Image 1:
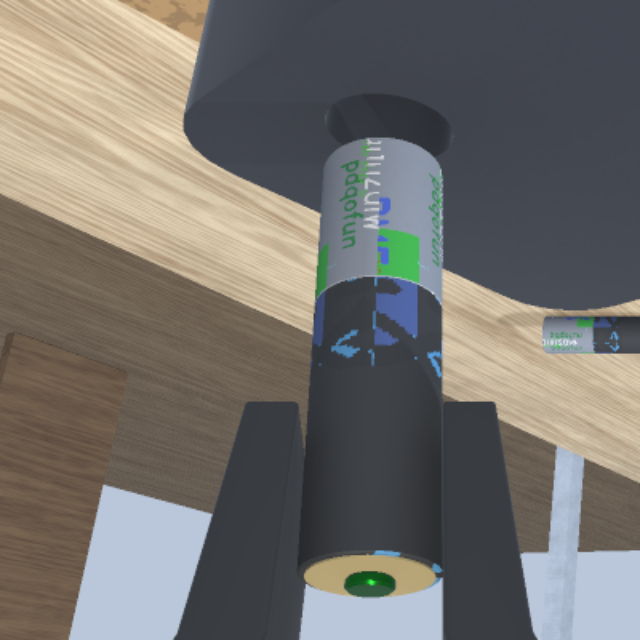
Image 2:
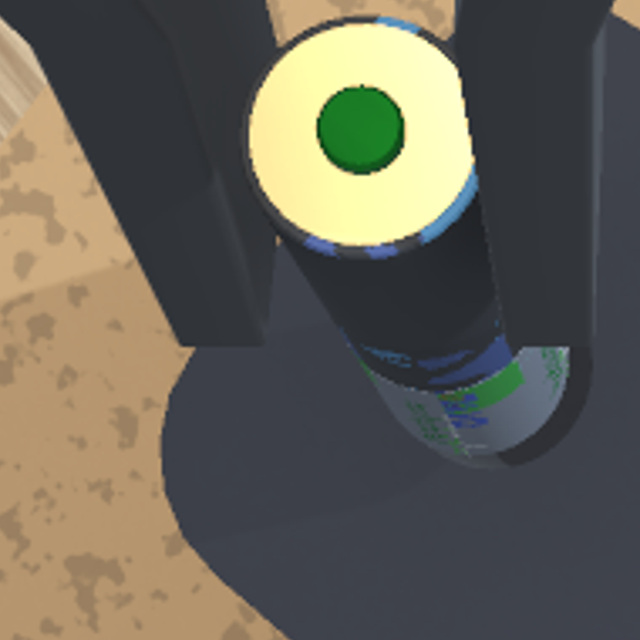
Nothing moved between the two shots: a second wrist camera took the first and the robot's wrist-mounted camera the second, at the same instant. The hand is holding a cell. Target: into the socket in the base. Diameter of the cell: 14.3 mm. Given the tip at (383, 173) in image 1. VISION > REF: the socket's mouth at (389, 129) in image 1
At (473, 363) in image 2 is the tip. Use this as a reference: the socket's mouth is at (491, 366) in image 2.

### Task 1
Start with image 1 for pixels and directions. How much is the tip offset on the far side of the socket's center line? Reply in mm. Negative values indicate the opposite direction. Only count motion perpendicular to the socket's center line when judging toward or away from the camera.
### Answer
0
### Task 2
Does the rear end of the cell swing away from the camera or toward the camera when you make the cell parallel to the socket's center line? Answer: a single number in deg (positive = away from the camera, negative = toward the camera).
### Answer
10.7
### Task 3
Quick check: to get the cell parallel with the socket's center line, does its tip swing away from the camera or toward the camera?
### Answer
toward
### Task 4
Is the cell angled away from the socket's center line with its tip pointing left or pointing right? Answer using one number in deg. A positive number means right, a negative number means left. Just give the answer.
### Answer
-5.2
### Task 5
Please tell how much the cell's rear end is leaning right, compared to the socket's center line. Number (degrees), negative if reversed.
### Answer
5.2
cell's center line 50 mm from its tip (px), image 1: (370, 578)
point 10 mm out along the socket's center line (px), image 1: (378, 202)
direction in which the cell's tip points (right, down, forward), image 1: [-0.01, -0.87, 0.50]
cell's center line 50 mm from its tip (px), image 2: (363, 134)
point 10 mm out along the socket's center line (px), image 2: (460, 354)
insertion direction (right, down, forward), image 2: [0.11, -0.07, 0.99]
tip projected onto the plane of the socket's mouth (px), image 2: (491, 369)
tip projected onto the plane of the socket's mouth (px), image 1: (389, 130)
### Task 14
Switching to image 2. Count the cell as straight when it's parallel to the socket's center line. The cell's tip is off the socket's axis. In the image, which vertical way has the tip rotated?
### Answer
Down
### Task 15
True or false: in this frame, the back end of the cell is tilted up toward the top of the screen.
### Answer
True
